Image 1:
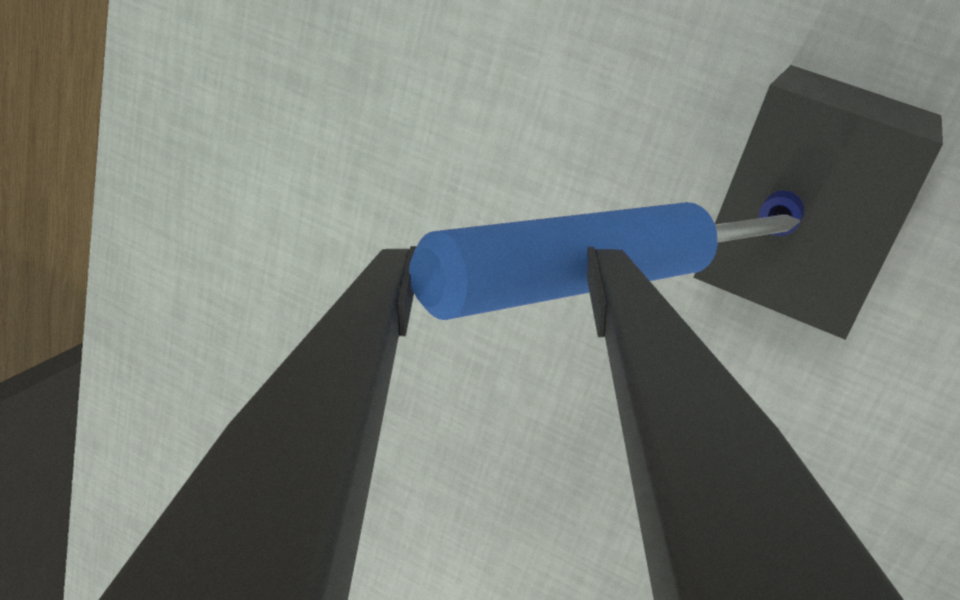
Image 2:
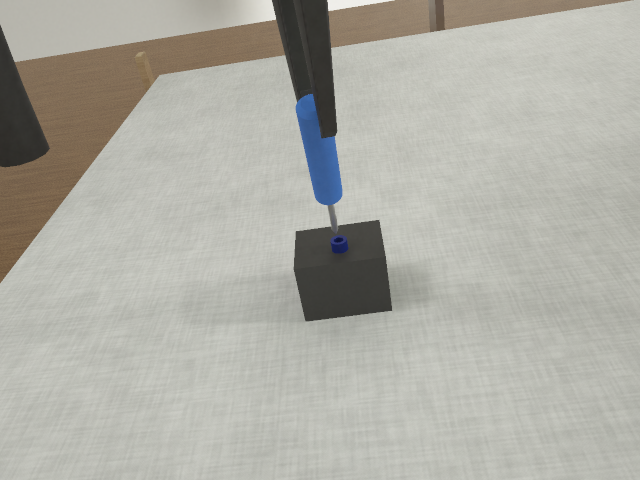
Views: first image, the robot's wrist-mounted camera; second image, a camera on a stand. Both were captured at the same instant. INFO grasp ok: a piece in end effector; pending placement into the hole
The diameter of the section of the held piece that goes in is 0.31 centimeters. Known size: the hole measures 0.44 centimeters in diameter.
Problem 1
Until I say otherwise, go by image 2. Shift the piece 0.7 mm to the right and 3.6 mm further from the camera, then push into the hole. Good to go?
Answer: No. That move goes the wrong way. Tilt the piece's back end 27° further from the camera, pivoting on its tip. Move the piece 0.7 mm to the right and 3.6 mm nearer to the camera. Then guide it straight in.
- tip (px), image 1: (798, 220)
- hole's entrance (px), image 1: (779, 216)
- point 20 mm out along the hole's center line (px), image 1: (763, 246)
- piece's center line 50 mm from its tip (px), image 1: (619, 248)
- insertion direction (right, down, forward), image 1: [0.41, -0.33, 0.85]
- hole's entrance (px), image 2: (338, 239)
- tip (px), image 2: (335, 233)
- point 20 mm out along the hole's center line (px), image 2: (332, 202)
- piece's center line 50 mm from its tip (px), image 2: (324, 169)
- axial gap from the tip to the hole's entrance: 1.3 mm
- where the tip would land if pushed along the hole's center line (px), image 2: (336, 235)
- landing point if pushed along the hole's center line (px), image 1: (799, 219)
